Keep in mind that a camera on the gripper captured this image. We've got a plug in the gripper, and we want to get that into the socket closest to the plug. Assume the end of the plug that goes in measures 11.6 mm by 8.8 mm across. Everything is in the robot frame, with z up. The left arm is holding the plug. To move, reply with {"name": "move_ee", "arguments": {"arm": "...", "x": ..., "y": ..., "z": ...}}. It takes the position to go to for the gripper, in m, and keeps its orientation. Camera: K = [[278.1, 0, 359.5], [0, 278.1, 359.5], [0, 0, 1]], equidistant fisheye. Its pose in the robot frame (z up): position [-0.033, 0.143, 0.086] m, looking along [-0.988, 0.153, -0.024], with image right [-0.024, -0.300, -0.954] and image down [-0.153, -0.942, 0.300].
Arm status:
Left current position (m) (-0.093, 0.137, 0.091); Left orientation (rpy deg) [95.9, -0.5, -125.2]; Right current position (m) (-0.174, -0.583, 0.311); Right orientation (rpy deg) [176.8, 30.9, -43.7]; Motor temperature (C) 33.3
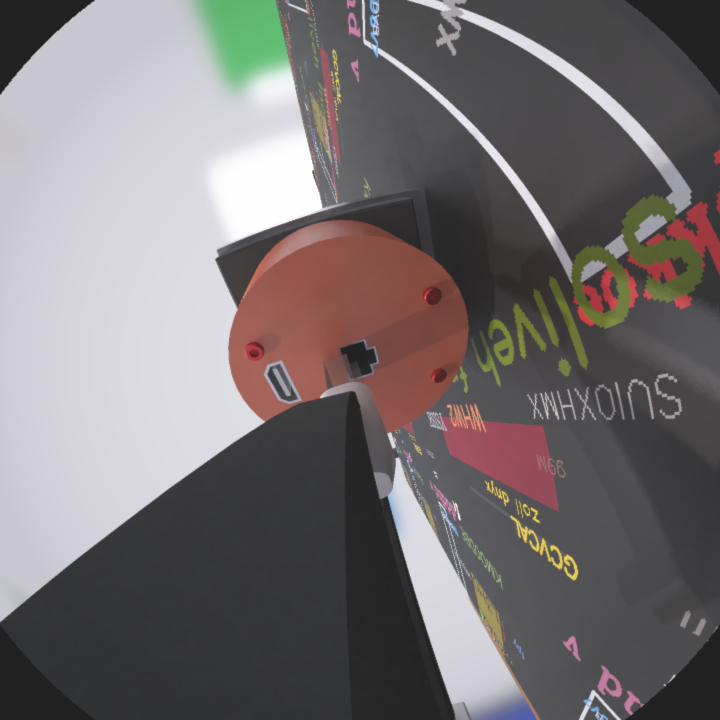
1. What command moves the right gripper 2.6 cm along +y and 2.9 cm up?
{"name": "move_ee", "arguments": {"arm": "right", "x": -0.174, "y": -0.557, "z": 0.340}}

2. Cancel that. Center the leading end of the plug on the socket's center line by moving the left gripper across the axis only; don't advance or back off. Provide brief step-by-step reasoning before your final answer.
Now at (-0.093, 0.137, 0.091)
Move by (0.001, 0.001, -0.006)
x: -0.093 + 0.001 = -0.092
y: 0.137 + 0.001 = 0.138
z: 0.091 - 0.006 = 0.085
Answer: {"name": "move_ee", "arguments": {"arm": "left", "x": -0.092, "y": 0.138, "z": 0.085}}
